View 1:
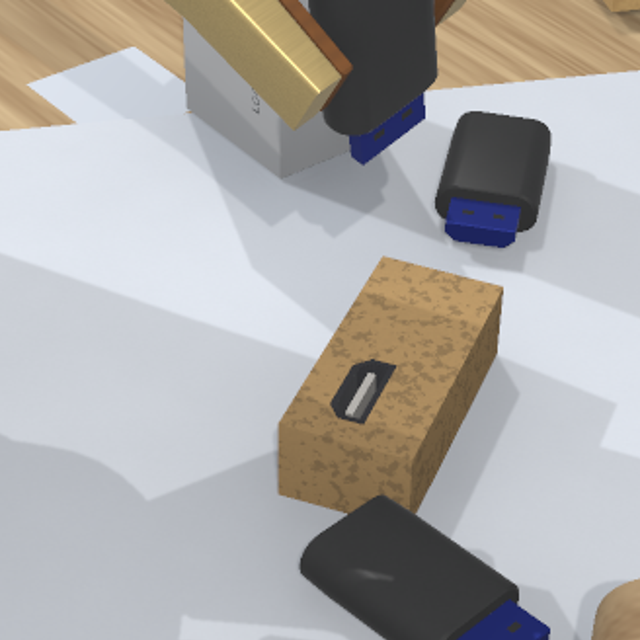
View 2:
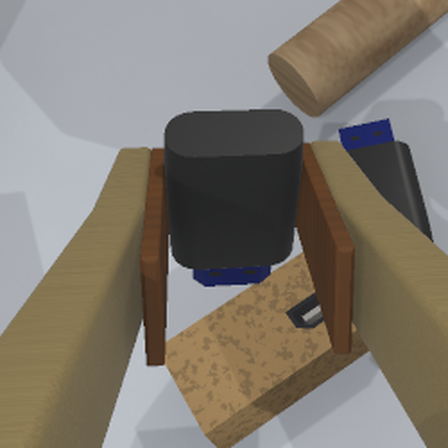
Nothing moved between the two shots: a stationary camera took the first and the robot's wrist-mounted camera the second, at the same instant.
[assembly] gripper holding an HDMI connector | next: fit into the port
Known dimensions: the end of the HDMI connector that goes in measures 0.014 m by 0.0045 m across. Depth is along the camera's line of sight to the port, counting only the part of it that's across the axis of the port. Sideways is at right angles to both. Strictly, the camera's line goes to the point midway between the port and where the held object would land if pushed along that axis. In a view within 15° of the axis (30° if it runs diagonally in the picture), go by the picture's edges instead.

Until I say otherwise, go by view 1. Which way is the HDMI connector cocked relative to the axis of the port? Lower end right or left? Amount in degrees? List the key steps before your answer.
Lower end at (384, 135)
20 mm back along its center line: (376, 44)
If it were straight, that would be at (389, 24)
The difference has a component of 12.7 px left
At about 6.62 px/mm, that's 12.7 / 6.62 = 1.9 mm
Its top leans asin(1.9 / 20) = 5° that way, so its lower end points right
So: right, 5°
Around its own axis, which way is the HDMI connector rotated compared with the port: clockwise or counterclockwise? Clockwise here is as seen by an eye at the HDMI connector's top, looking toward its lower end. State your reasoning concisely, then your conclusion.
Across its lower end, its midline runs from (353, 159) to (415, 112)
Matched to the port, that would run from (369, 167) to (399, 104)
So it's rolled about 26° clockwise
So: clockwise
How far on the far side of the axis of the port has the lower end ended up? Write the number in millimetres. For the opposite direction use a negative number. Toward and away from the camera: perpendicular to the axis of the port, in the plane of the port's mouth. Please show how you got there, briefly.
View 1: lower end at (384, 135), port at (360, 389)
View 2: lower end at (231, 275), port at (323, 303)
Let g be the gap along the axis, d the offset away from view 1's camera, and s the offset to the right in view 1
s ≈ 2.2 mm
In view 1 it looks 40.7 mm out along the axis: 0.76 g + 0.65 d = 40.7
In view 2 it looks 10.1 mm out along the axis: 0.41 g - 0.52 d + 0.75 s = 10.1
Solving: g = 40.3 mm, d = 15.5 mm
So: 15.5
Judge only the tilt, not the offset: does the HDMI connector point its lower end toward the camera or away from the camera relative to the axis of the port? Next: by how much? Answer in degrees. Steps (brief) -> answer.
If it were straight, the HDMI connector would be seen about 57° from end-on
It's seen about 43° from end-on
Its top leans 57 - 43 = 14° toward the camera, so its lower end points away from the camera
So: away, 14°
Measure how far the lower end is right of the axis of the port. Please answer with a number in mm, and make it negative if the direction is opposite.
2.2
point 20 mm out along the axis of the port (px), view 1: (364, 295)
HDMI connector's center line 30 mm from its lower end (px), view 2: (233, 168)
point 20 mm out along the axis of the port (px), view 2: (310, 265)
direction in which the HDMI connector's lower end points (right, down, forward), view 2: [-0.06, 0.67, 0.74]
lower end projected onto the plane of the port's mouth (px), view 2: (273, 352)
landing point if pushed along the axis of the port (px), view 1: (376, 332)
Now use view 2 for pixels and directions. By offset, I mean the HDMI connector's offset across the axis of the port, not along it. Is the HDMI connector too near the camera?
Yes
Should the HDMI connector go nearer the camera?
No
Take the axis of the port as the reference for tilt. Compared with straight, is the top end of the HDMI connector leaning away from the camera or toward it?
Away
